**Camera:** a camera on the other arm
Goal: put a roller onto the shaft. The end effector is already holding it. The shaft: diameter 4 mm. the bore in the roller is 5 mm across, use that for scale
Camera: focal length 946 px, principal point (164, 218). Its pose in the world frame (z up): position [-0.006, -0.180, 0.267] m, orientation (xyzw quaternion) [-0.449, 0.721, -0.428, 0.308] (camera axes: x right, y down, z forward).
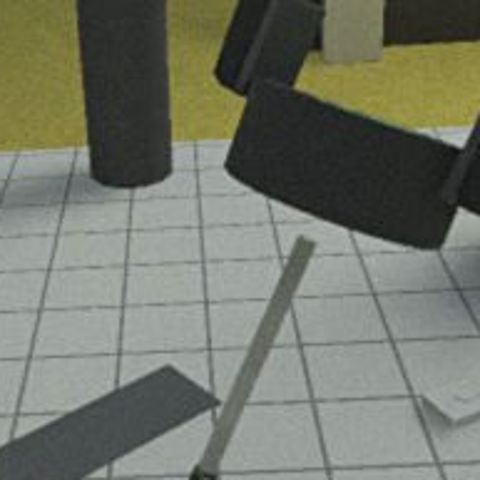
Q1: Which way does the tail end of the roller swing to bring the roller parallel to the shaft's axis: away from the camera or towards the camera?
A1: towards
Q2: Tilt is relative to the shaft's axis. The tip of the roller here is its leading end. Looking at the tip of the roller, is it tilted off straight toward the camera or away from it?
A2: Toward
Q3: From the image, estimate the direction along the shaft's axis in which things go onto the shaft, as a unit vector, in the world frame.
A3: [0.00, 0.45, -0.89]
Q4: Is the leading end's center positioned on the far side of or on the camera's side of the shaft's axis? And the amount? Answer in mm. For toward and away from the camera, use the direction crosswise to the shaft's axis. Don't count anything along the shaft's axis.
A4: Unclear from this view: probably between 18.0 mm to the camera's side and 8.0 mm to the camera's side. A closer look or another angle would help.
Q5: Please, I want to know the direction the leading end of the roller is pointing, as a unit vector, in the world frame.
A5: [-0.07, 0.44, -0.89]
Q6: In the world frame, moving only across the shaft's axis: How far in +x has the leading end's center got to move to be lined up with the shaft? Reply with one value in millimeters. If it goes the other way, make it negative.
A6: 13.4
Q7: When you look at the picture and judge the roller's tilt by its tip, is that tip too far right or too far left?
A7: The tip is too far right.
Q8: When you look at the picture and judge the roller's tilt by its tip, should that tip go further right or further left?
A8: The tip should go further left.
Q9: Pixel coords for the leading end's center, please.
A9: (330, 207)
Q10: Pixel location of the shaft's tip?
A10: (308, 237)
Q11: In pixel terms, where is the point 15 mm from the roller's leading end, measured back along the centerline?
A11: (361, 125)
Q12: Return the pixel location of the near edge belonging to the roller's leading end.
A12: (324, 221)
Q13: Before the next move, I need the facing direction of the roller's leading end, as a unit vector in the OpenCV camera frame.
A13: [-0.32, 0.93, 0.19]
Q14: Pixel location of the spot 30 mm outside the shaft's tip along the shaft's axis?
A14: (372, 92)
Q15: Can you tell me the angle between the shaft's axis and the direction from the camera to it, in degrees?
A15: 78.2 deg
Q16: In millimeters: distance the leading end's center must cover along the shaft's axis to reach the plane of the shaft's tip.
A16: 9.9 mm
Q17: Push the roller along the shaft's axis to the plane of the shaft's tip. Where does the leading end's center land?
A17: (307, 258)
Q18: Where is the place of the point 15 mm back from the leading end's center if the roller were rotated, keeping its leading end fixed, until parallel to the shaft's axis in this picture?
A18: (365, 126)
